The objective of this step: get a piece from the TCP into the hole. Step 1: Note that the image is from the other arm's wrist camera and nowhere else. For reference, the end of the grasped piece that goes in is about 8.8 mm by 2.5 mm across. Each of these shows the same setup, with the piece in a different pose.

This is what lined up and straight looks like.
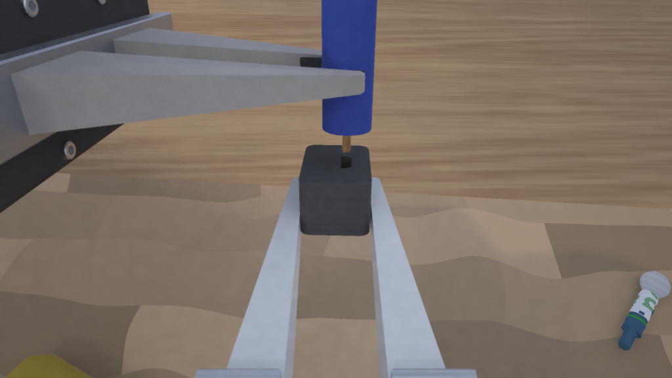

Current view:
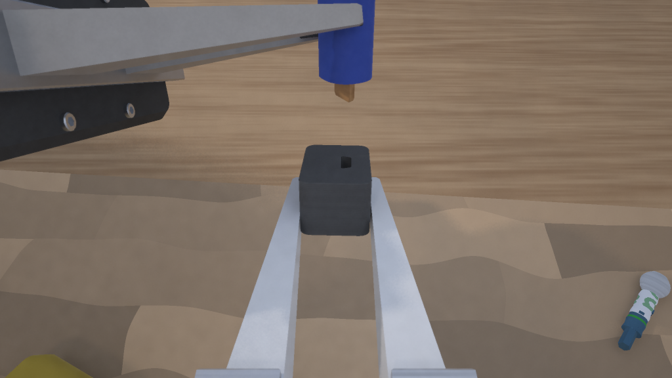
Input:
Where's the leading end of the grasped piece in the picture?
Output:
(344, 97)

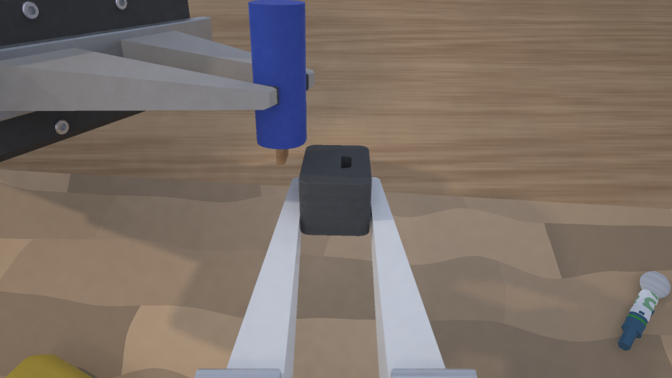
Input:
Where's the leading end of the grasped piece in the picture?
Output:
(282, 160)

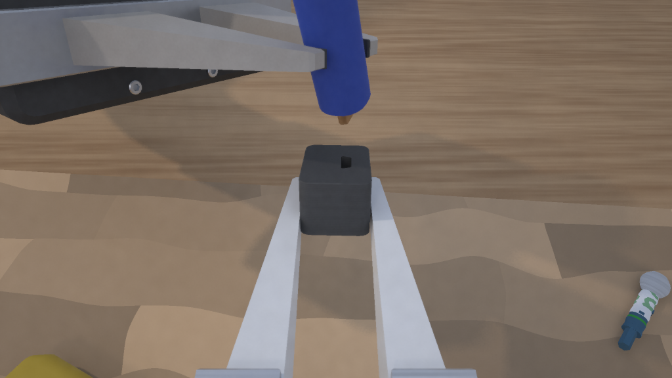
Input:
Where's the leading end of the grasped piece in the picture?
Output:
(348, 117)

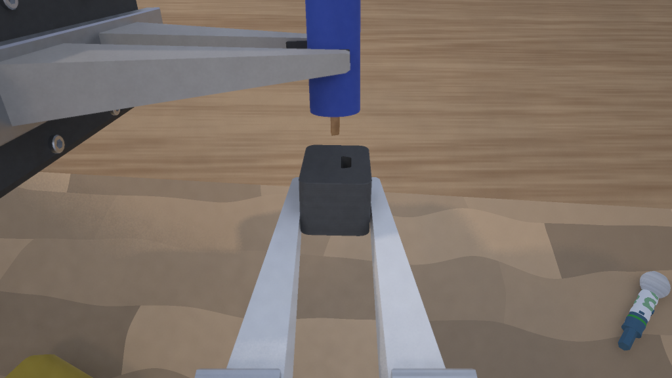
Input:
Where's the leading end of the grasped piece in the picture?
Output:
(335, 131)

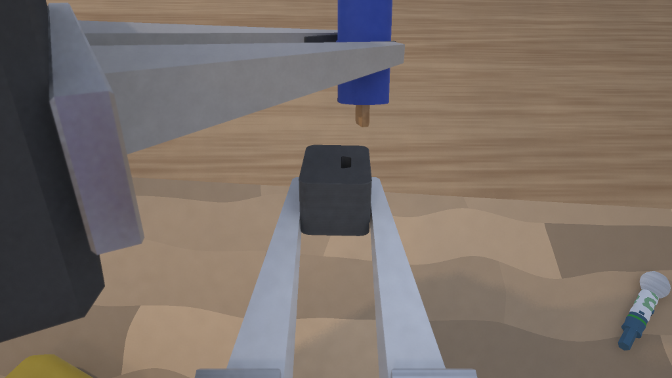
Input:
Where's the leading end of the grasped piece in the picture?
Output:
(362, 125)

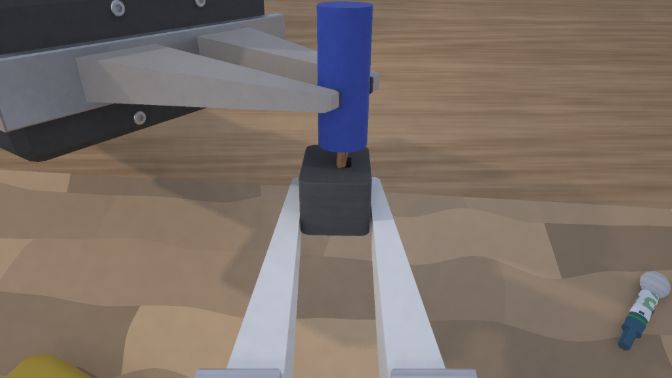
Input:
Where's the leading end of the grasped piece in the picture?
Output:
(342, 162)

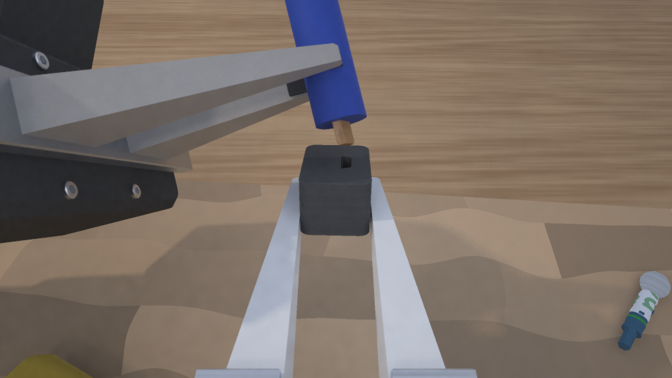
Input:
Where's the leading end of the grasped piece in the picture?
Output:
(347, 144)
